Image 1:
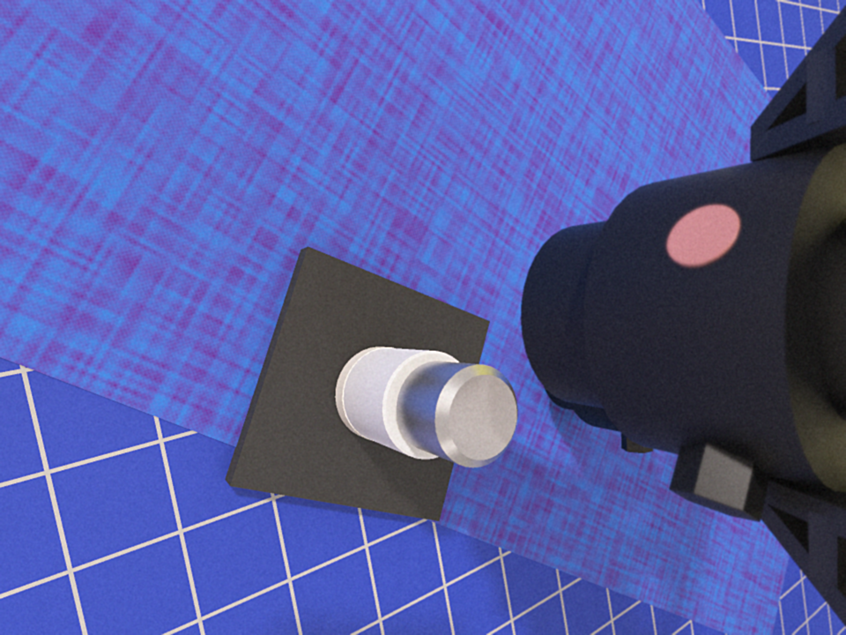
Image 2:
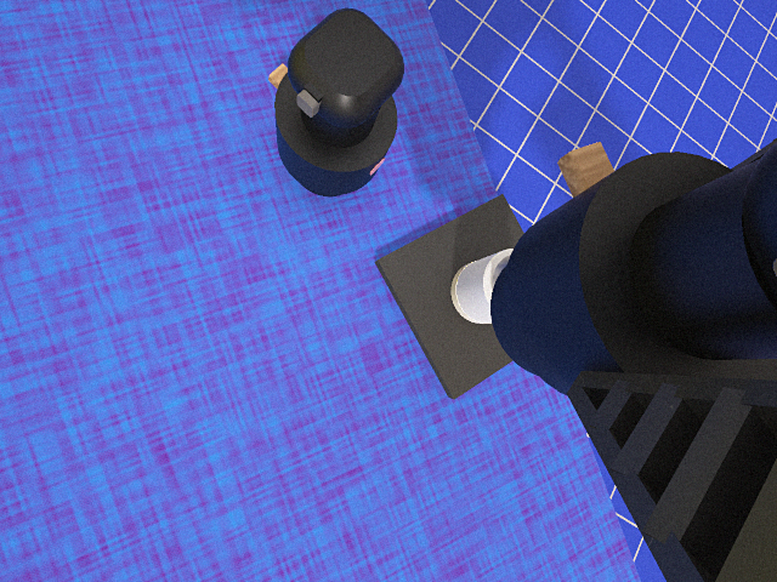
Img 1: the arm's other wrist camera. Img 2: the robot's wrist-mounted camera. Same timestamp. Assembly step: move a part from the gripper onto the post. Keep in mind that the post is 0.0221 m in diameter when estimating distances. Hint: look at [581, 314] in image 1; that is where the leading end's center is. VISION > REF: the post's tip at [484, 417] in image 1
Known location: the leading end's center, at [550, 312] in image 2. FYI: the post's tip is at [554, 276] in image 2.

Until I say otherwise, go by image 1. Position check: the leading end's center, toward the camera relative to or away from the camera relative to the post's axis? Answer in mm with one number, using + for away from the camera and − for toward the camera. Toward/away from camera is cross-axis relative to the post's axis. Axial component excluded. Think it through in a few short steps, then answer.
Image 1: leading end at [581, 314], post at [484, 417]
Image 2: leading end at [550, 312], post at [554, 276]
Let g be the gap along the axis, d the offset away from image 1's camera, and s the offset downward in image 1
s ≈ -21.7 mm
In image 1 it looks 13.4 mm out along the axis: 0.61 g + 0.78 d + 0.12 s = 13.4
In image 2 it looks -2.6 mm out along the axis: 0.59 g - 0.39 d + 0.71 s = -2.6
Solving: g = 23.3 mm, d = 2.3 mm
So: 2.3
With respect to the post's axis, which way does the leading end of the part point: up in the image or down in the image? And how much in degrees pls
1° up
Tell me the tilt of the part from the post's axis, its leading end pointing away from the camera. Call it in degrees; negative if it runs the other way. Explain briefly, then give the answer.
Leading end at [581, 314]
30 mm back along its center line: [764, 316]
If it were straight, that would be at [754, 308]
The difference has a component of 11.6 px away from the camera
At about 4.18 px/mm, that's 11.6 / 4.18 = 2.8 mm
Its rear end leans asin(2.8 / 30) = 5° that way, so its leading end points toward the camera
So: -5
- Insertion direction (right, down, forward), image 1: [-0.50, 0.02, 0.86]
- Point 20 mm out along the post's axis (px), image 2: [600, 266]
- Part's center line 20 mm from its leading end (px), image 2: [608, 299]
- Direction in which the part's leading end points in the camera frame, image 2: [-0.19, 0.18, 0.96]
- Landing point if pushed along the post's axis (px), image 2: [503, 316]
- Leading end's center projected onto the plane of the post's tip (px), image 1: [500, 317]
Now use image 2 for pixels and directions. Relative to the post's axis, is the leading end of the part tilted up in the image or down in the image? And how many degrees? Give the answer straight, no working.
5° down
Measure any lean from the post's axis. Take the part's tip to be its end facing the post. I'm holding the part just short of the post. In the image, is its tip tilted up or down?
Down
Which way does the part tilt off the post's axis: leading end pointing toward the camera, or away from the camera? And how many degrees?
2° away
